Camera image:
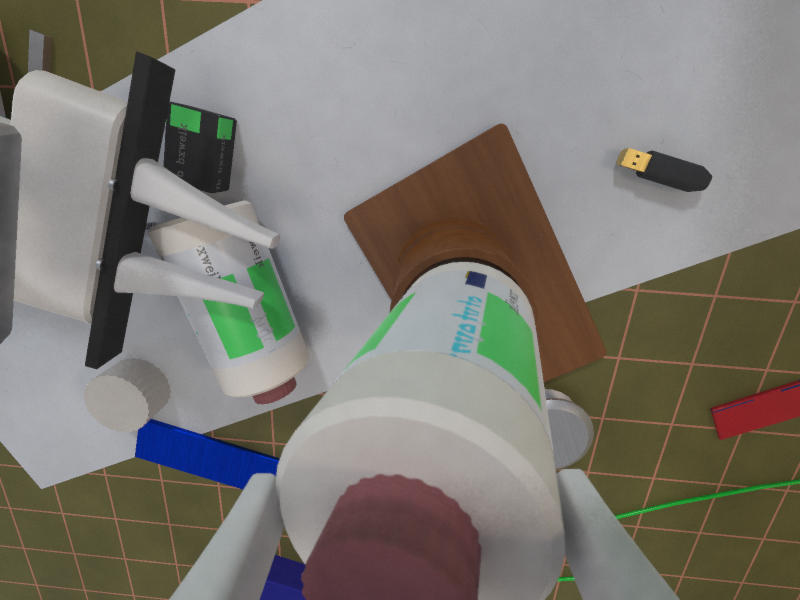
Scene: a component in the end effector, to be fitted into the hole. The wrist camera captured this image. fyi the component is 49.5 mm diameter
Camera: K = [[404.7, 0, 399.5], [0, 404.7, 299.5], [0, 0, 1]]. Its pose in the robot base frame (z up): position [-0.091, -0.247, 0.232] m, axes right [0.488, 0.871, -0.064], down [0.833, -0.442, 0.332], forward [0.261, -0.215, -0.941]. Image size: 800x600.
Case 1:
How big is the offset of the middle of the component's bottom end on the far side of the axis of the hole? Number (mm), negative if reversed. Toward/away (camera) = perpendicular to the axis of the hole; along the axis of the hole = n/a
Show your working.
Leading end at (464, 325), hole at (462, 320)
Gap along the axis ≈ 11.4 mm
Pushed straight in, it lands at (462, 314)
Its miss has a component of 5.7 px toward the camera
Scale that way ≈ 2.31 px/mm
Offset = 5.7 / 2.31 = 2.5 mm
Answer: -2.5

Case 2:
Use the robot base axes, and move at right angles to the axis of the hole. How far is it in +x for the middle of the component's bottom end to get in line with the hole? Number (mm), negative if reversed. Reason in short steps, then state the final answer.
Move right ≈ -0.6 mm, along [0.26, 0.97, 0.00]
Move away from the camera ≈ 2.5 mm, along [0.97, -0.26, 0.00]
x: -0.6 × 0.26 + 2.5 × 0.97 = 2.3 mm
Answer: 2.3

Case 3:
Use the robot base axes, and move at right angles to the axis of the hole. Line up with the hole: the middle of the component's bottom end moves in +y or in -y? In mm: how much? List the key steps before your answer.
Move right ≈ -0.6 mm, along [0.26, 0.97, 0.00]
Move away from the camera ≈ 2.5 mm, along [0.97, -0.26, 0.00]
y: -0.6 × 0.97 + 2.5 × -0.26 = -1.2 mm
Answer: -y, 1.2 mm

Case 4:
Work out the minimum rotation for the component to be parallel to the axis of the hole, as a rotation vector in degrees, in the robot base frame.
[-9, 6, 0]

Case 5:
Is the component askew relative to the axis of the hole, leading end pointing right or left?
Right

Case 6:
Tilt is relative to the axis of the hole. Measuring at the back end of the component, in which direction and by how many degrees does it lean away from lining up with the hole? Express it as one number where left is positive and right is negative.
+11°

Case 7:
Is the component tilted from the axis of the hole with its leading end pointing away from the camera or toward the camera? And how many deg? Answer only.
Away, 3°

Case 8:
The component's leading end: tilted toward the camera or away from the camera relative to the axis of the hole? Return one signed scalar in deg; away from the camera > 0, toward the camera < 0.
3
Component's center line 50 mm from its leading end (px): (444, 397)
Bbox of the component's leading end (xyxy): [406, 266, 528, 379]
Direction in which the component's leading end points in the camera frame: [0.25, -0.32, 0.91]
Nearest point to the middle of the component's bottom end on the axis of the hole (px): (464, 331)
